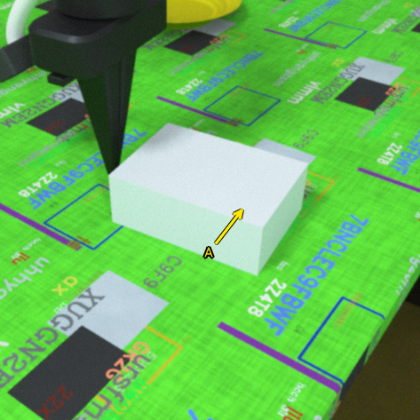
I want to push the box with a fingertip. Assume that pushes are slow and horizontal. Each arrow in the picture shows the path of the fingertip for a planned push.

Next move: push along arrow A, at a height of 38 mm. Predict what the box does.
It slides, and turns counterclockwise by about 10° (seen from above).
